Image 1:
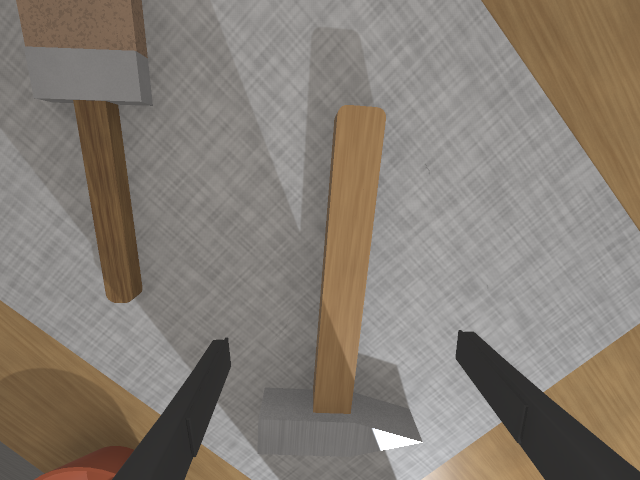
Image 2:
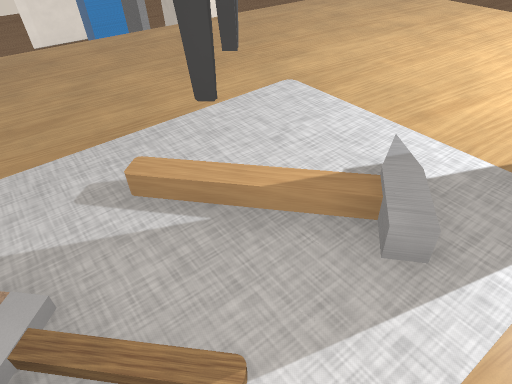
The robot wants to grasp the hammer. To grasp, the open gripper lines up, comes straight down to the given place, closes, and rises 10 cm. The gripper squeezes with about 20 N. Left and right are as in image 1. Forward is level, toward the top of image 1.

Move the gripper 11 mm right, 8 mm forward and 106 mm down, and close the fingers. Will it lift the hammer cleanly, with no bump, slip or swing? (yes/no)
no

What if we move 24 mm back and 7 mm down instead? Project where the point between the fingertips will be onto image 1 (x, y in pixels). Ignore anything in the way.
[341, 391]

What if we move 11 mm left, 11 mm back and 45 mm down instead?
[312, 312]

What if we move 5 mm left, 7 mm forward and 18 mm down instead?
[327, 305]

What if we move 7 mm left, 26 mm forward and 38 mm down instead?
[321, 245]

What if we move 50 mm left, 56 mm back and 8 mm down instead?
[220, 457]

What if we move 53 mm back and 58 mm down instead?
[331, 367]

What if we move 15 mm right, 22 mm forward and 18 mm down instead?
[378, 269]

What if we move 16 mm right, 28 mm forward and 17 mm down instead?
[382, 256]
